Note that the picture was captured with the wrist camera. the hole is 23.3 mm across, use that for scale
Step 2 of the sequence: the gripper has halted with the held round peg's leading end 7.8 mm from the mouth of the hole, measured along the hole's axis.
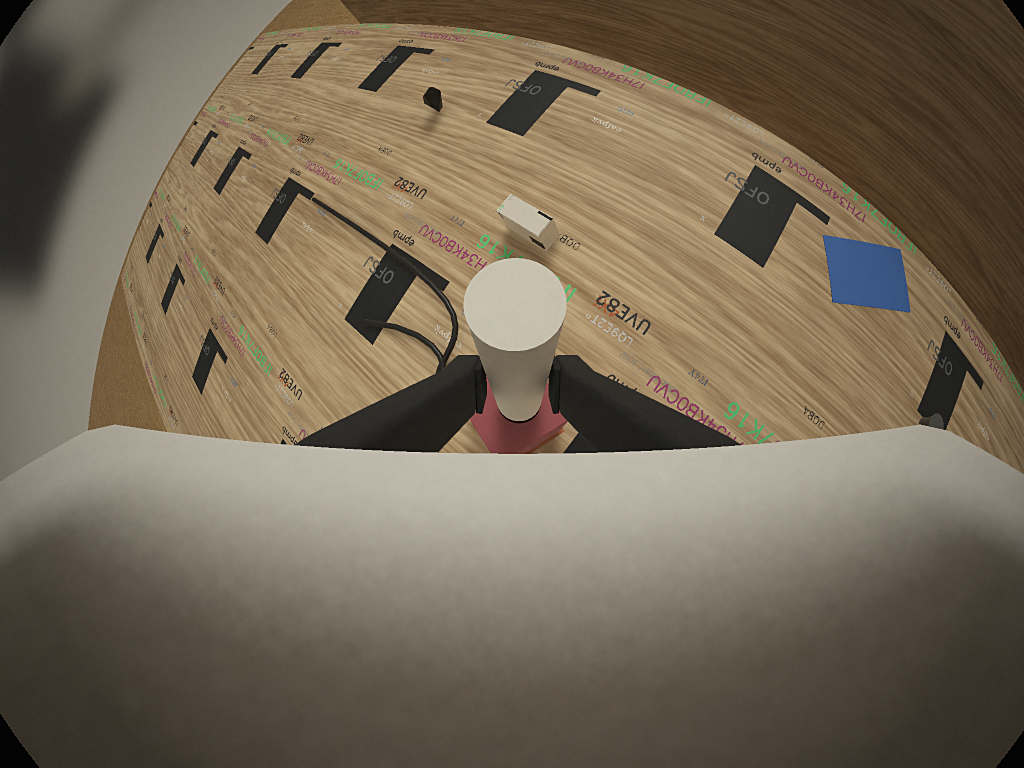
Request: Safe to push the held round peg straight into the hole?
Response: Yes. It's lined up and straight, so slide it straight in.
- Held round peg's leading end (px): (519, 398)
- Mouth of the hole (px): (519, 401)
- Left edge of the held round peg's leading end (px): (496, 398)
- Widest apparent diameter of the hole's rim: 44 px
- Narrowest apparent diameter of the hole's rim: 43 px
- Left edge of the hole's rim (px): (497, 401)
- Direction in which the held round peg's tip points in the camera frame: [0.01, 0.23, 0.97]
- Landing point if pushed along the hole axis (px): (519, 401)
